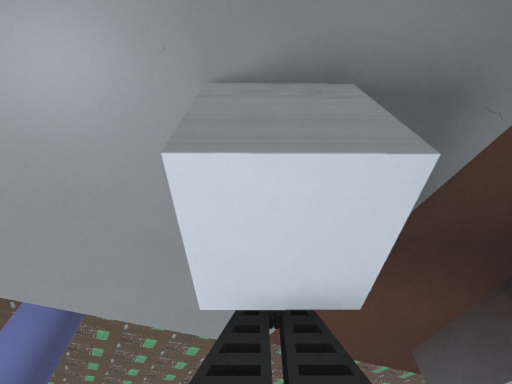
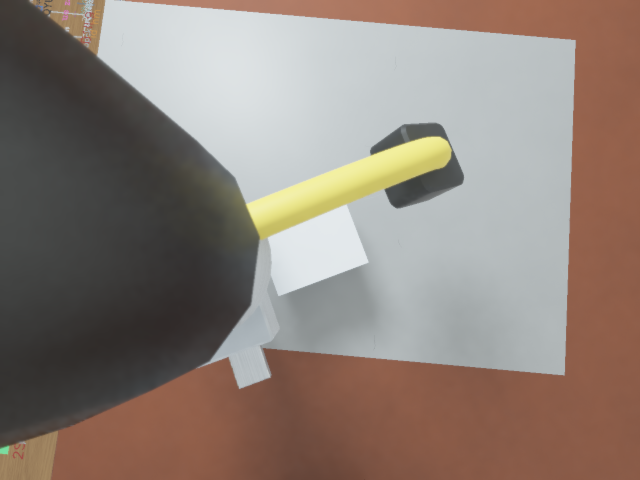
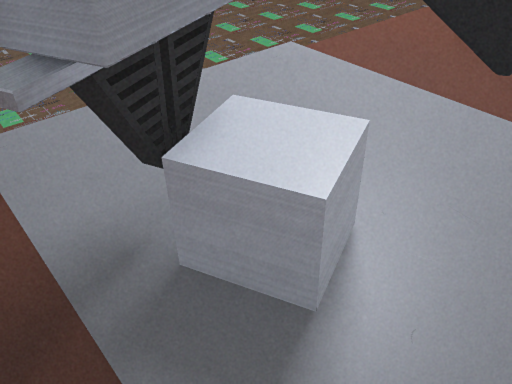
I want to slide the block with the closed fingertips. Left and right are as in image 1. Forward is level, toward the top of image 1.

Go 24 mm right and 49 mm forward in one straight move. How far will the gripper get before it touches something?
About 16 mm
